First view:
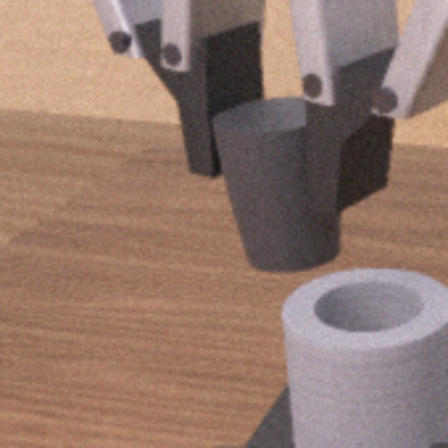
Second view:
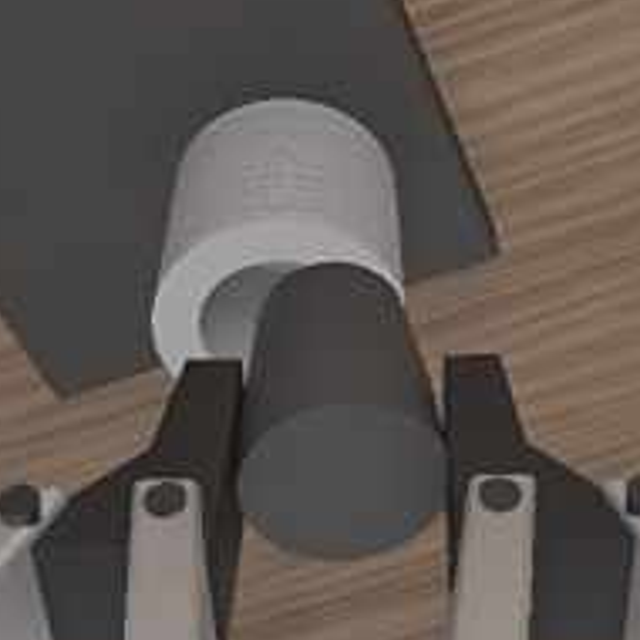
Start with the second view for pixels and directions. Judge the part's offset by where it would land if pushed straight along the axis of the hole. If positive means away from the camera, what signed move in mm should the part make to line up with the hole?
+14.0 mm
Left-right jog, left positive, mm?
7.1 mm
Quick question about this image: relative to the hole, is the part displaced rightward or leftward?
It's displaced rightward.
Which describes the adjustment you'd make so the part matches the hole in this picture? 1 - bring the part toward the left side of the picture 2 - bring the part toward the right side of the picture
1
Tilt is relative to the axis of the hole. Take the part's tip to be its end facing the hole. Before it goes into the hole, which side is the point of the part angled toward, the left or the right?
It's angled toward the left.
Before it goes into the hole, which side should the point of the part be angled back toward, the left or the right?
It should be angled back toward the right.
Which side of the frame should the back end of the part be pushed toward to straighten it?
Left
